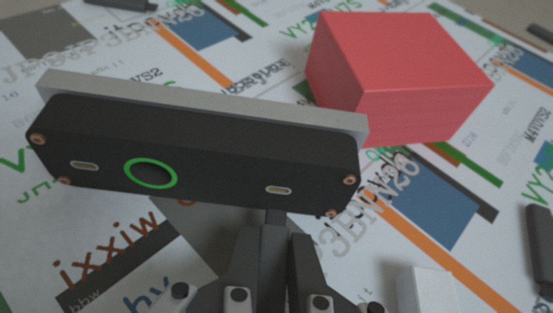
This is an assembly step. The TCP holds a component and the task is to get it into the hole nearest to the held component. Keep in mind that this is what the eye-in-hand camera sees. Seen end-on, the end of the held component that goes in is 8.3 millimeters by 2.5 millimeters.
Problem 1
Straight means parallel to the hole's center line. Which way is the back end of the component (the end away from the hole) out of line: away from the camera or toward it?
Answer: Away from the camera
